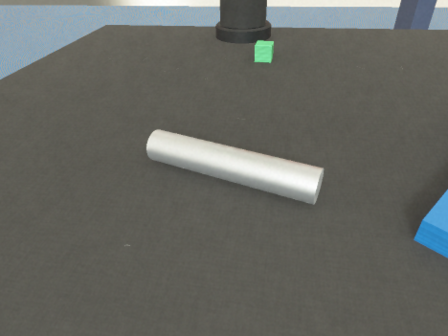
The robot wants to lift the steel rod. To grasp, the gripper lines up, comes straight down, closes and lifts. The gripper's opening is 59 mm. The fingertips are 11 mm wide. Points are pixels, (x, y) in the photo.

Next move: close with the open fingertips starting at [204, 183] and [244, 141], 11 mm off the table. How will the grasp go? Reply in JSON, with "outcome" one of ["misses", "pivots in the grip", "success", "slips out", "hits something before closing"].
{"outcome": "success"}
